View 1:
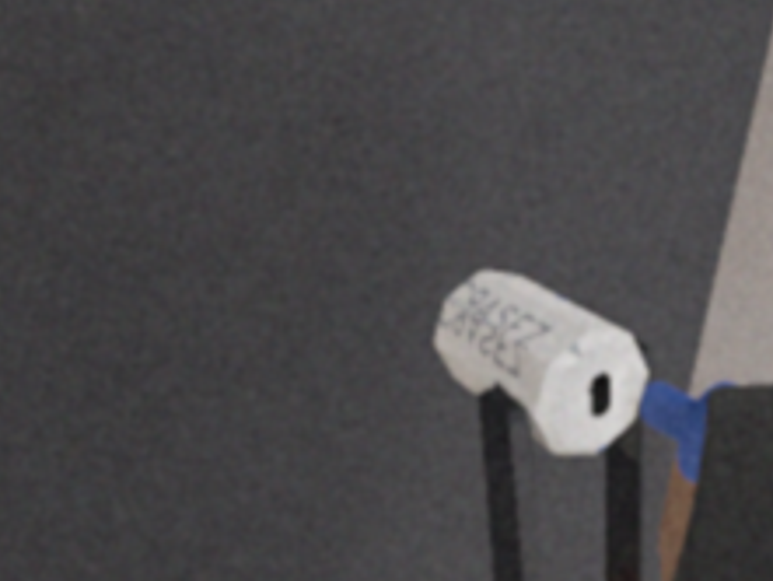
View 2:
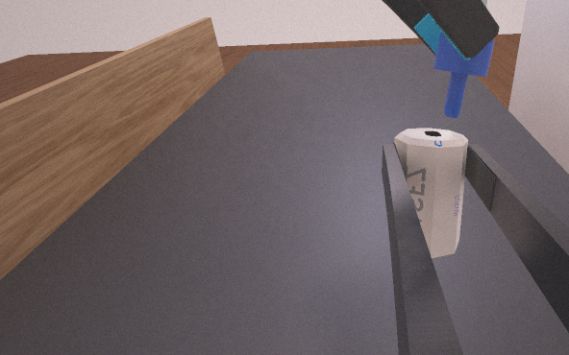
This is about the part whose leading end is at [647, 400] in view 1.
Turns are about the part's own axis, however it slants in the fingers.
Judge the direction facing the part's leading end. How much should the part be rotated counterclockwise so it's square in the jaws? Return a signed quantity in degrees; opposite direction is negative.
-11
